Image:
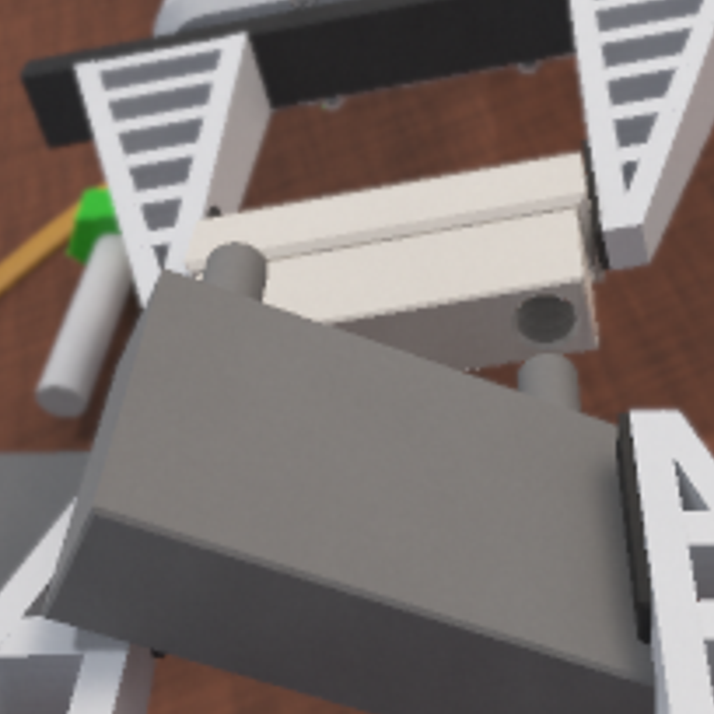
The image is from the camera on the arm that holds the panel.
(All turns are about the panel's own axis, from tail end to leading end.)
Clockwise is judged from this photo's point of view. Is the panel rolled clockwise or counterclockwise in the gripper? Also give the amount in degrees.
clockwise, 27°

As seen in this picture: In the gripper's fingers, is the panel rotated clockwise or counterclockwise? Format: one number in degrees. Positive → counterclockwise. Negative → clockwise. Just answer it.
-27
